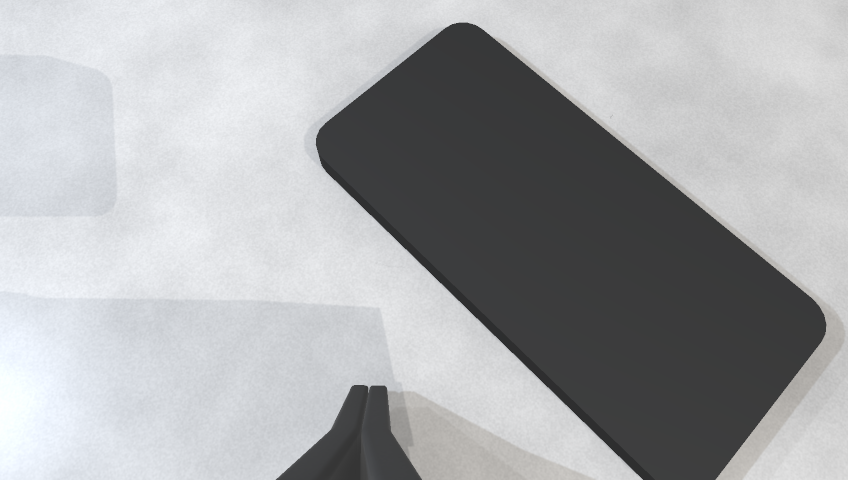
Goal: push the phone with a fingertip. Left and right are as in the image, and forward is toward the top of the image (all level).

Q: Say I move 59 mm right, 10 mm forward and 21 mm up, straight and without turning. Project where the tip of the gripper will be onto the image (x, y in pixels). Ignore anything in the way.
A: [602, 369]

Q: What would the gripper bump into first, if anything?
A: Nothing
